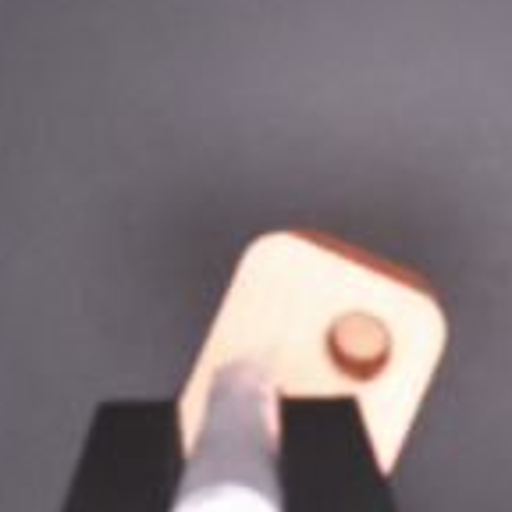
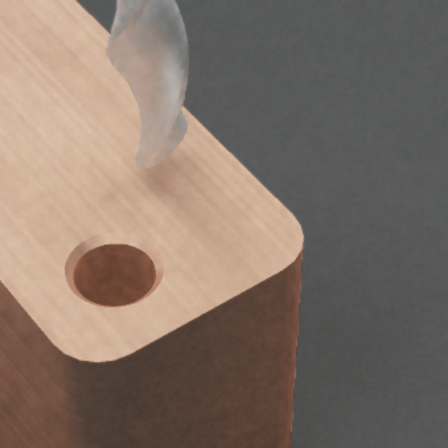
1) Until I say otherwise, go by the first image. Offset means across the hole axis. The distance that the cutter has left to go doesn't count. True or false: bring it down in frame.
False

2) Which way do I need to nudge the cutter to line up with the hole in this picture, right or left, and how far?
Right, 19 mm

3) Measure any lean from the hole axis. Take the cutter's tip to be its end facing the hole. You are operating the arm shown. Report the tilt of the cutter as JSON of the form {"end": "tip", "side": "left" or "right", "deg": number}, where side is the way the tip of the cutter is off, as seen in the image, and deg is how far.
{"end": "tip", "side": "left", "deg": 9}

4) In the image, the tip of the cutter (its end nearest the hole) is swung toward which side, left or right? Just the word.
left
